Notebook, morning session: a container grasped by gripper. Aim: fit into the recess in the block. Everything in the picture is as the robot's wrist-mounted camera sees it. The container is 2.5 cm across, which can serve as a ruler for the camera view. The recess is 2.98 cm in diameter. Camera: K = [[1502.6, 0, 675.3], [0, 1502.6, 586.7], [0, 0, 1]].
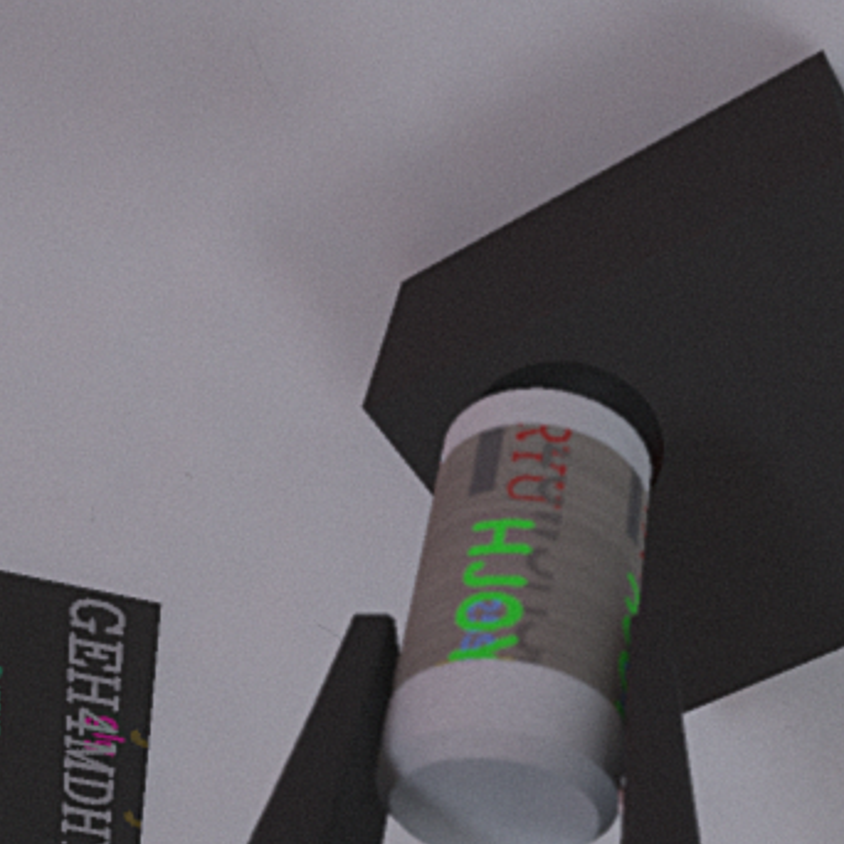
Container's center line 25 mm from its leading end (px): x=524, y=613
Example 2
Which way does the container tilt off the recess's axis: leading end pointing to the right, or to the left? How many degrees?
1° right
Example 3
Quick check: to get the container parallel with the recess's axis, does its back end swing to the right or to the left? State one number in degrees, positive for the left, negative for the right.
-1
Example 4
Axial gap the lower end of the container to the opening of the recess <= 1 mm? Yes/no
No
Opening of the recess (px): x=564, y=448
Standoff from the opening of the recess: 35 mm
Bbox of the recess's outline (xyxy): [464, 361, 663, 529]
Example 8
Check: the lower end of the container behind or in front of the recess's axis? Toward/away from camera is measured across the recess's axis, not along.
In front
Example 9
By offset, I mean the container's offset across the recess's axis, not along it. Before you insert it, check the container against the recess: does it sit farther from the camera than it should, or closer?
Closer
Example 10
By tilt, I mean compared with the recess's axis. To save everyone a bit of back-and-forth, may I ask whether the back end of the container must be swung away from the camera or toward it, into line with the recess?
Toward
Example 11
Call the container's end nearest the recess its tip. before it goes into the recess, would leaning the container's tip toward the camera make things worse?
yes
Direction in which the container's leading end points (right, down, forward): [0.05, -0.77, 0.63]
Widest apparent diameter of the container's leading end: 173 px
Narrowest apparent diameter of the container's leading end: 119 px
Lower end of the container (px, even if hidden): x=548, y=453
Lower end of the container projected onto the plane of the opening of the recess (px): x=565, y=317
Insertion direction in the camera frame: [0.00, -0.61, 0.79]
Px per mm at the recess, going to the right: 6.7
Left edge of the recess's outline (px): x=464, y=436
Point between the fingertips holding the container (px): x=516, y=660
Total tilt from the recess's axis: 13°
